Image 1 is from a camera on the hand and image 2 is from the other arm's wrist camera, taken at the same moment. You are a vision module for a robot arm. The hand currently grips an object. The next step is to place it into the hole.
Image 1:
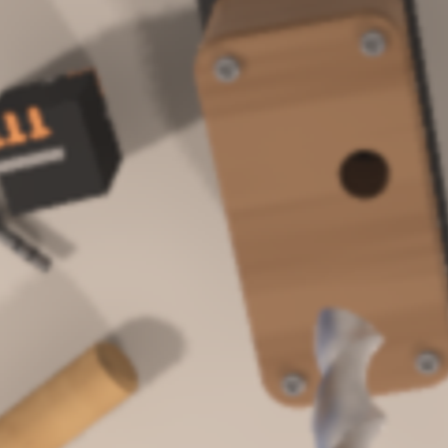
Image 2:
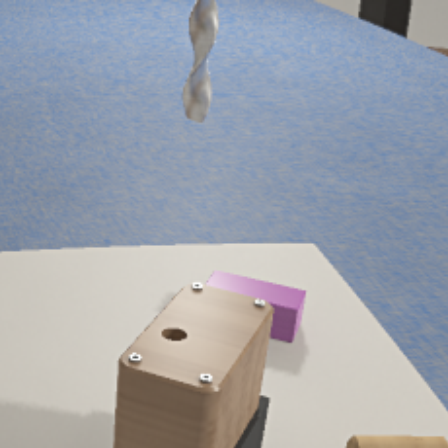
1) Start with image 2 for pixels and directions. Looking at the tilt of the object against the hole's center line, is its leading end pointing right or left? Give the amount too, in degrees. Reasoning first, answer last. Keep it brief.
Leading end at (194, 118)
30 mm back along its center line: (204, 17)
If it were straight, that would be at (202, 18)
The difference has a component of 1.5 px right
At about 3.64 px/mm, that's 1.5 / 3.64 = 0.4 mm
Its rear end leans asin(0.4 / 30) = 1° that way, so its leading end points left
Answer: 1° left
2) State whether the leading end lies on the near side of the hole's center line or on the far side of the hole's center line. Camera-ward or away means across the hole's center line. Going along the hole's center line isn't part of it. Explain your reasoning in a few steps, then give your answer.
Image 2: leading end at (194, 118), hole at (174, 334)
Image 1: leading end at (349, 327), hole at (364, 174)
Let g be the gap along the axis, d the offset away from image 2's camera, and s the offset to the right in image 2
s ≈ 0.4 mm
In image 2 it looks 62.9 mm out along the axis: 0.87 g + 0.5 d = 62.9
In image 1 it looks 18.7 mm out along the axis: 0.3 g + 0.85 d + 0.44 s = 18.7
Solving: g = 75.0 mm, d = -4.7 mm
Answer: Near side
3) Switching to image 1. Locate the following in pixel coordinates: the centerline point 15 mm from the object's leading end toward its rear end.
(349, 381)
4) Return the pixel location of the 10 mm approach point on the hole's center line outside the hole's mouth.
(365, 193)
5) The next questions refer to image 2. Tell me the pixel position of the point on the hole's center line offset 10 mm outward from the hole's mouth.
(176, 307)
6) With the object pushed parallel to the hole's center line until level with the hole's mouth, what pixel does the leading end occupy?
(174, 340)
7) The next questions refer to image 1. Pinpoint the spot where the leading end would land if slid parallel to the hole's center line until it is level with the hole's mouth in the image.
(349, 153)
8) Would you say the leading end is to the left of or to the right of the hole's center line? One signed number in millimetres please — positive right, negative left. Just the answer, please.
-2.4
